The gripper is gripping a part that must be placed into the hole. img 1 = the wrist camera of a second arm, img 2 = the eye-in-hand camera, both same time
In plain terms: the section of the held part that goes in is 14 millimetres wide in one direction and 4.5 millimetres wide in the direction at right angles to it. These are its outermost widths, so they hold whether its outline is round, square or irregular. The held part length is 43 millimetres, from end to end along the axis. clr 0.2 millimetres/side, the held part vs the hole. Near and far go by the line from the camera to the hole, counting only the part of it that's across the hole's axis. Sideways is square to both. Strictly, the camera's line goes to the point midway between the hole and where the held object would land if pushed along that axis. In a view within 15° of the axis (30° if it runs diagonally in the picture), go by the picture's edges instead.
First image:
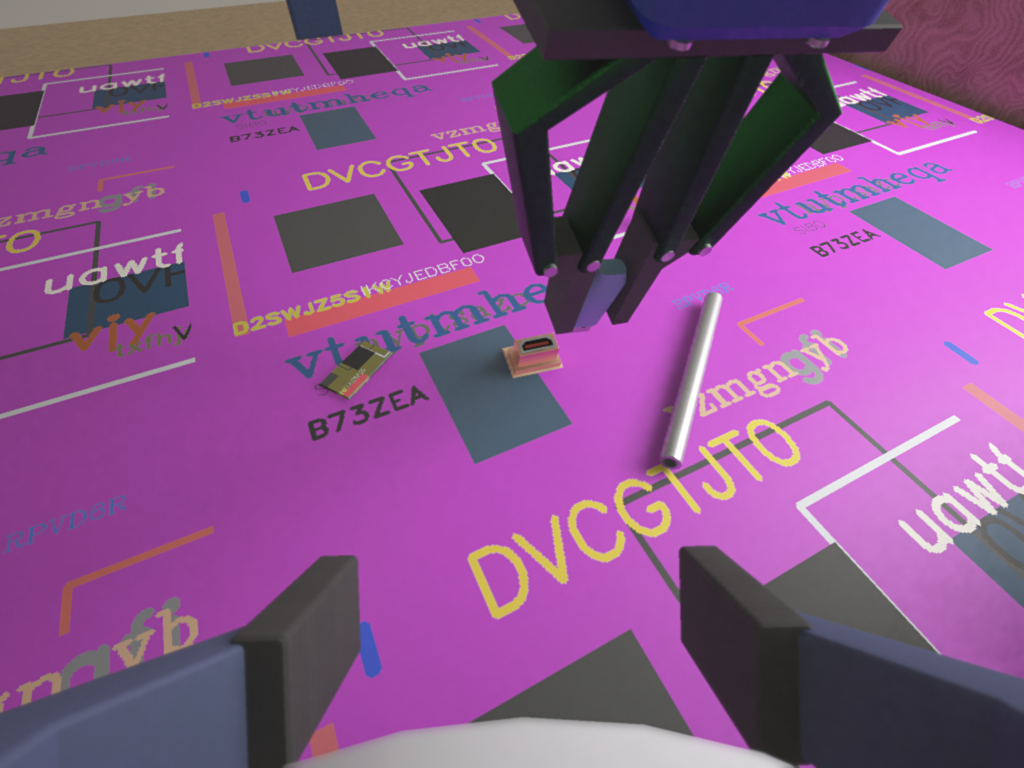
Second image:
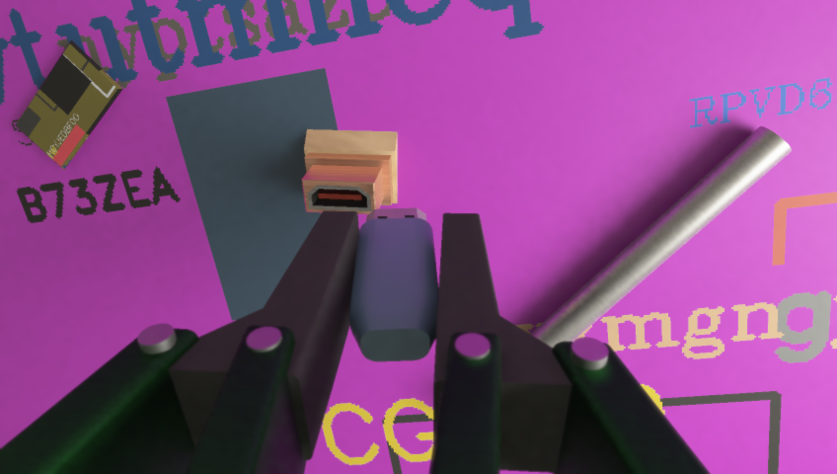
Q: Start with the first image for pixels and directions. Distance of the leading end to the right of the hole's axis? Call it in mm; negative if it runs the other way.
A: +14
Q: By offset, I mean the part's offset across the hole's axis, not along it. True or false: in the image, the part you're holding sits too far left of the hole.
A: False
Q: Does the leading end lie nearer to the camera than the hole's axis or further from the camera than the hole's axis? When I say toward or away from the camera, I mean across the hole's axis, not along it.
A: Further
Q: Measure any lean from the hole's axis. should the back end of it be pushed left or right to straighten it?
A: left
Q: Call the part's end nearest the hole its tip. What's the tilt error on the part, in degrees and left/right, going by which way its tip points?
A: 9° left
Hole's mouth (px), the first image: x=537, y=343
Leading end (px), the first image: x=572, y=328
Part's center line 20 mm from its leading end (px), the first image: x=589, y=302
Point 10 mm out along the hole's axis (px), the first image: x=539, y=331
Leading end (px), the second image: x=396, y=216
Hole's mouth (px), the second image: x=339, y=198
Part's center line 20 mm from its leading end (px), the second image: x=396, y=266
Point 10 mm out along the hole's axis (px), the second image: x=328, y=216
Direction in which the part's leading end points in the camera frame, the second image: [-0.03, -0.55, 0.84]
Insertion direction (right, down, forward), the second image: [0.12, -0.50, 0.86]
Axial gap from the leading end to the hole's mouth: 8 mm
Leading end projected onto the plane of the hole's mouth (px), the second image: x=401, y=202
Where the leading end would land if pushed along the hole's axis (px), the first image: x=569, y=338
